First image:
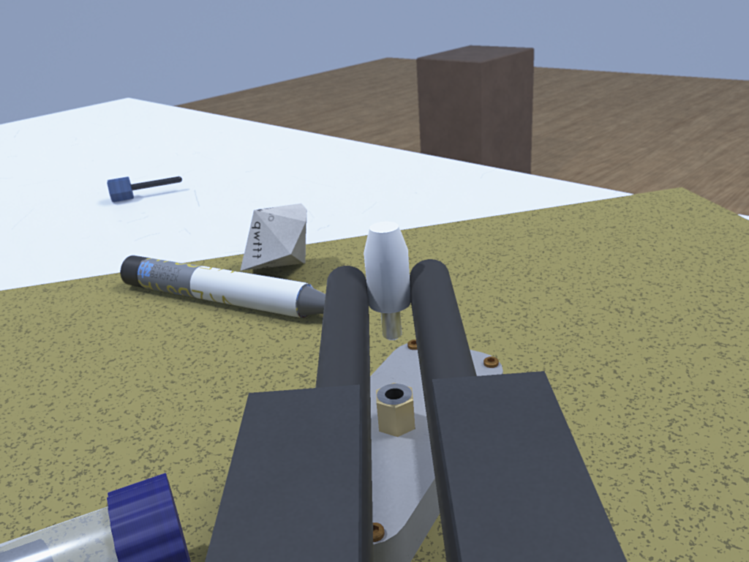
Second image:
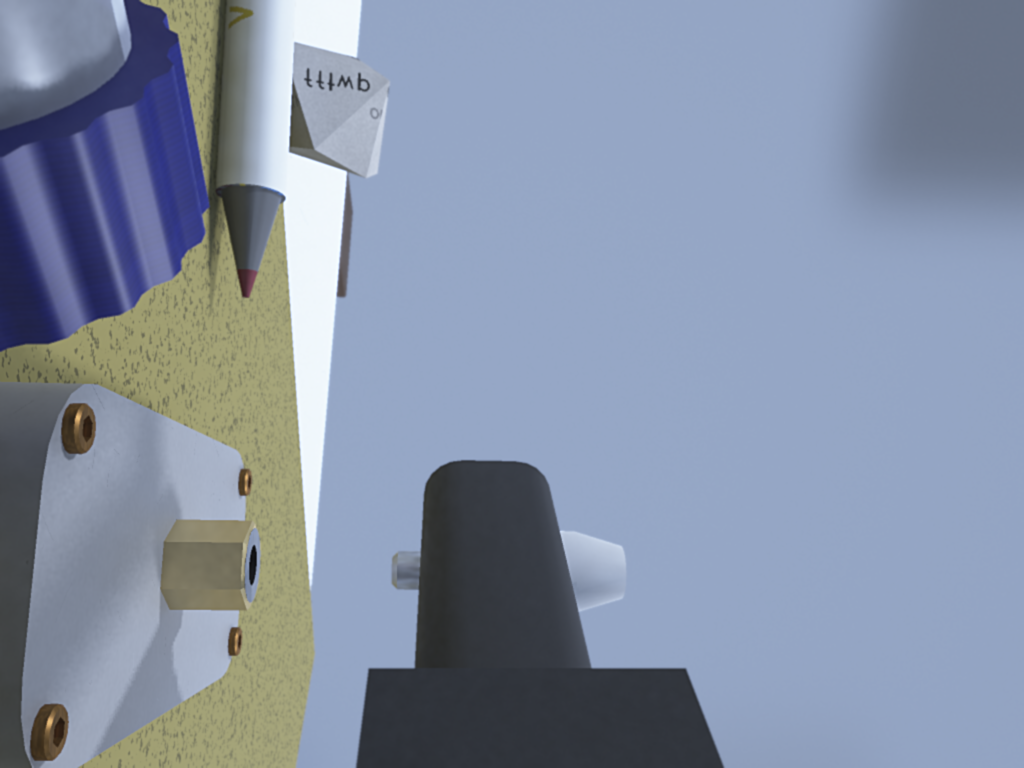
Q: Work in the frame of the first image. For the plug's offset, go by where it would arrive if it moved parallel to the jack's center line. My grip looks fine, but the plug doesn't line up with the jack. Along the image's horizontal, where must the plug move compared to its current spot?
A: To the left of it.
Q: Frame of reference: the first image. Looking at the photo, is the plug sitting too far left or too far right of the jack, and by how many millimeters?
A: Too far right, 0.7 mm
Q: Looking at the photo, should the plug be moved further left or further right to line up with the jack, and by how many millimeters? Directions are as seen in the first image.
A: Further left, 0.7 mm
